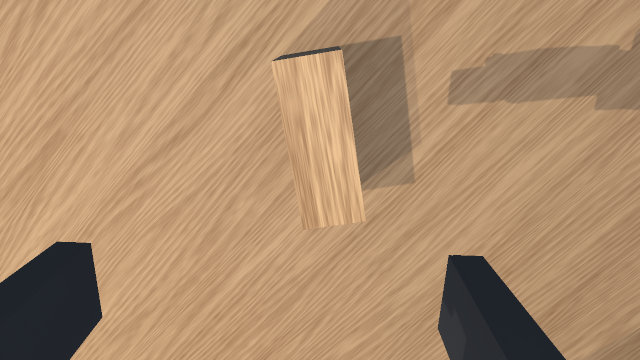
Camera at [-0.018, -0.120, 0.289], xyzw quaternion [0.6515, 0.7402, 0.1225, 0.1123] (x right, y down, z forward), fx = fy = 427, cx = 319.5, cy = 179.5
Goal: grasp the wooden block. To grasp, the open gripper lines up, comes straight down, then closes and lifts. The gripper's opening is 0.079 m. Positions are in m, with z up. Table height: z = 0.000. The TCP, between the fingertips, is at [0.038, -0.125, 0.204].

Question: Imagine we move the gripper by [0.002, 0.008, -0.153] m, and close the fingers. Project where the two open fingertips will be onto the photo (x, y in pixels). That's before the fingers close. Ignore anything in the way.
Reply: [246, 137] and [385, 142]

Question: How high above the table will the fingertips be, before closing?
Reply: 0.052 m

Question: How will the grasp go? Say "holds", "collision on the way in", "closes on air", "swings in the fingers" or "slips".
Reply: holds

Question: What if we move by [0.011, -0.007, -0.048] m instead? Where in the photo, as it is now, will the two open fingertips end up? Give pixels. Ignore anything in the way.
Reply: [147, 228] and [378, 236]
